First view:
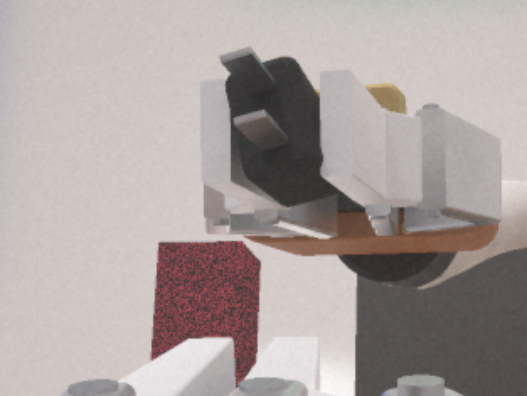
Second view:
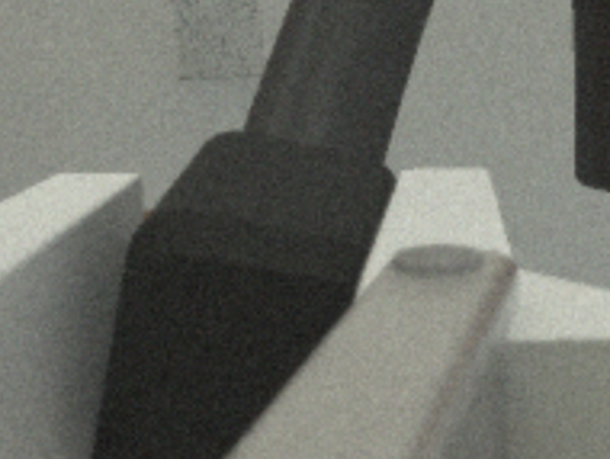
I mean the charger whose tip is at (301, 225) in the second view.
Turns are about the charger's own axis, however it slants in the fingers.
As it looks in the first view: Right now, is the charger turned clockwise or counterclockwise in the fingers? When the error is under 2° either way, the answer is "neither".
Counterclockwise
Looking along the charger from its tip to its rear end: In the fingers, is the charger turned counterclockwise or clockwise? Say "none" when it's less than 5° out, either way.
Counterclockwise
